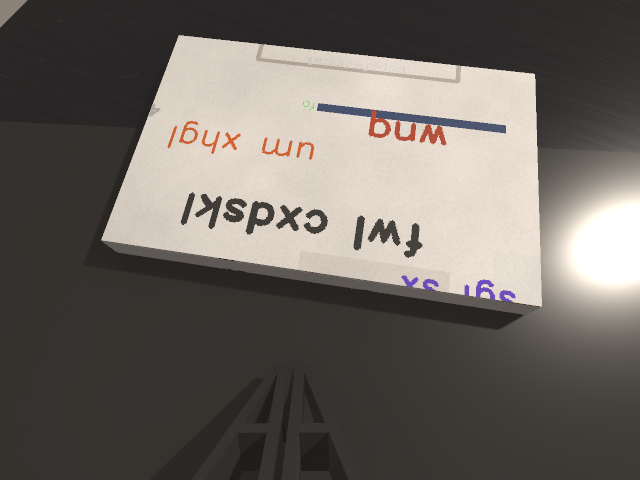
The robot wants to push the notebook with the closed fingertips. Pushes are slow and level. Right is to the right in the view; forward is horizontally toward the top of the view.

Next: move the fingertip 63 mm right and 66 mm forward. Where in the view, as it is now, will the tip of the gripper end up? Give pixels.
(488, 163)

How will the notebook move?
It slides, and turns counterclockwise by about 35° (seen from above).
